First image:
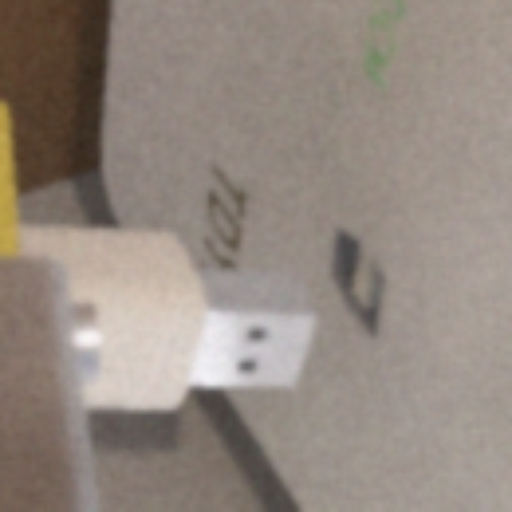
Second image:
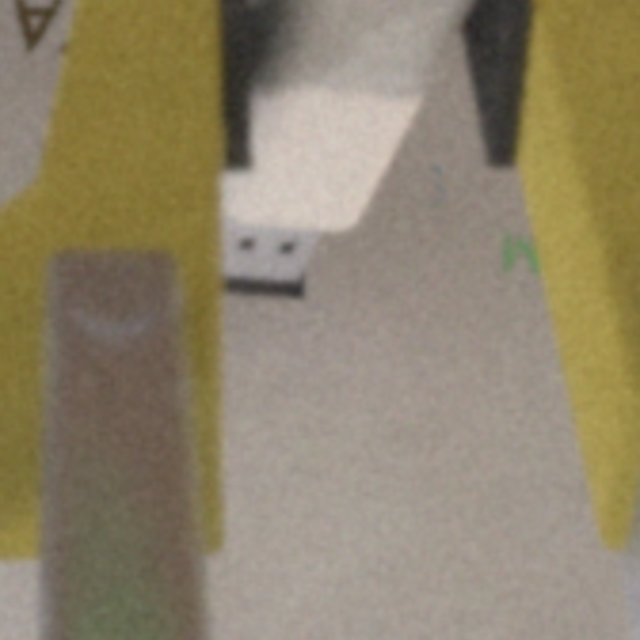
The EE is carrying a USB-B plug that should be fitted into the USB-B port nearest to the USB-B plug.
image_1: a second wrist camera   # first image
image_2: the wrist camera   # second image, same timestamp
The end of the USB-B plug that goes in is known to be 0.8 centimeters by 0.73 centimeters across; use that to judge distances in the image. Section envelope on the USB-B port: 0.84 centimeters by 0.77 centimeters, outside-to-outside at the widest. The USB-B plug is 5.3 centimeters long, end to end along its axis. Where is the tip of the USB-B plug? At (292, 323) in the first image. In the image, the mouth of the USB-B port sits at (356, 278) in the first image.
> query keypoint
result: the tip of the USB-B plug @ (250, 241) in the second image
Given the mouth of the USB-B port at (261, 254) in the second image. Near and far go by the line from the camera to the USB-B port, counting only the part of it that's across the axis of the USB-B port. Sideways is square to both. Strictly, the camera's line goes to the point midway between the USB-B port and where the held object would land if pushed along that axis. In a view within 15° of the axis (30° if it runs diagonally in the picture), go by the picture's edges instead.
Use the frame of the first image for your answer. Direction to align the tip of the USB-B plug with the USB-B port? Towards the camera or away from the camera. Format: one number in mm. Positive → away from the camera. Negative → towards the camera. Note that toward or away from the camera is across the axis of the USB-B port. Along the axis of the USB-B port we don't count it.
0
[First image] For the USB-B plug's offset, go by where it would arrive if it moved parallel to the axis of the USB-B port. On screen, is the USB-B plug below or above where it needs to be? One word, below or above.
below
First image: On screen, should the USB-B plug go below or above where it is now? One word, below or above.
above
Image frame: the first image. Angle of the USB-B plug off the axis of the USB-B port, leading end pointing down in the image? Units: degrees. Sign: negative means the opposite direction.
16
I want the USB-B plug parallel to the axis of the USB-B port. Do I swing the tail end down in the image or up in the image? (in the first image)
Down
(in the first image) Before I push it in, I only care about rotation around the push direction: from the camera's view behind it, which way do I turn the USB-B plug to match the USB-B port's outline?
Clockwise
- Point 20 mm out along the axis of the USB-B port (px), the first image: (174, 337)
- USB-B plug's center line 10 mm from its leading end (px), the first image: (194, 319)
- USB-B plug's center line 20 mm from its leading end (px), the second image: (306, 115)
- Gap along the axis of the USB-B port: 8 mm
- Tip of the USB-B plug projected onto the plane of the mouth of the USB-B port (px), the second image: (251, 272)
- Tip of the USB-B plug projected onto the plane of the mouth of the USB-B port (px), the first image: (366, 298)
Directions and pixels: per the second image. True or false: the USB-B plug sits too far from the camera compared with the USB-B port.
False
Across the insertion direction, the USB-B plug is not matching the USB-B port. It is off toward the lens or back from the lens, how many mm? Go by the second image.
Toward the lens, 2 mm.
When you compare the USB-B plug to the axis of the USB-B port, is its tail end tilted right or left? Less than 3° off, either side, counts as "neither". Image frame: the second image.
Right
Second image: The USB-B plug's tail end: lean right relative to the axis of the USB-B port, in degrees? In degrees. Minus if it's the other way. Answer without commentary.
13
